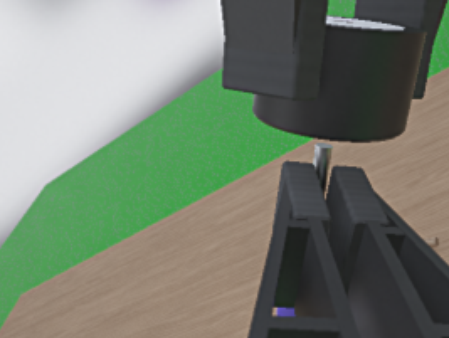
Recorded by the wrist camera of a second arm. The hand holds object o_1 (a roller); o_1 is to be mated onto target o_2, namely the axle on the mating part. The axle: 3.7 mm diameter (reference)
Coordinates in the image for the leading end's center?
x=327, y=121
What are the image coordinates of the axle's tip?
x=324, y=145
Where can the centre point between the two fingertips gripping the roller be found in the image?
x=332, y=94
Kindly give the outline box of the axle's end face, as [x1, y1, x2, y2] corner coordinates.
[315, 142, 332, 148]
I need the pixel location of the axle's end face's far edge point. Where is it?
x=324, y=143
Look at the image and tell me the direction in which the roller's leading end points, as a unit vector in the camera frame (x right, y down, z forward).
[-0.10, 0.90, 0.42]
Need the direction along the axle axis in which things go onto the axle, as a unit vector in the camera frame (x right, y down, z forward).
[-0.10, 0.90, 0.42]
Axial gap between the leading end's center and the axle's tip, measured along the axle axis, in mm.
4.8 mm
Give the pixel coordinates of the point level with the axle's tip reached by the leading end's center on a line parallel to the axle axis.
x=324, y=142
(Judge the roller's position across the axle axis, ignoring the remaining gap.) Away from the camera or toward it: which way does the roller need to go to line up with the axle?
toward
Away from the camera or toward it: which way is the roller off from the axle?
away
